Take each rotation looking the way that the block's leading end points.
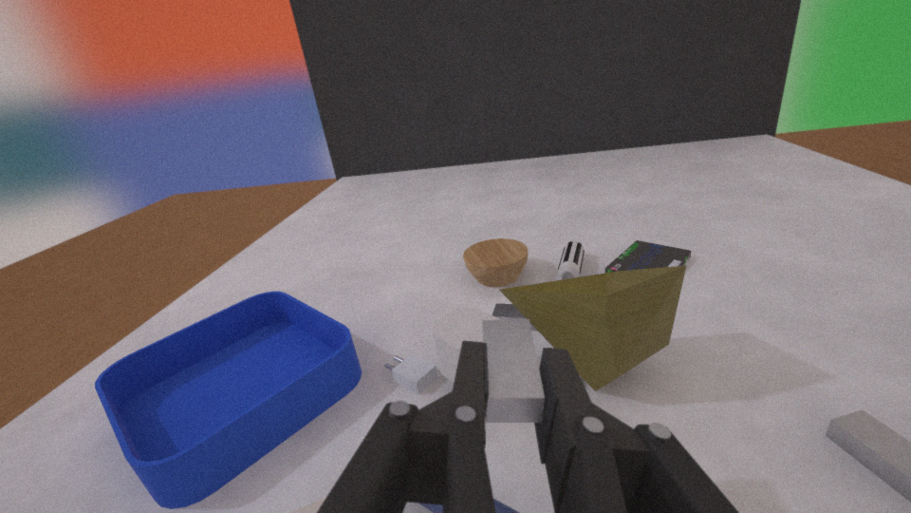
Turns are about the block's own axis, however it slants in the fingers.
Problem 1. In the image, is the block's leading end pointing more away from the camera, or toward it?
Away
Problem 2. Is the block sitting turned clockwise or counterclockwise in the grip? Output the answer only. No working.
Counterclockwise
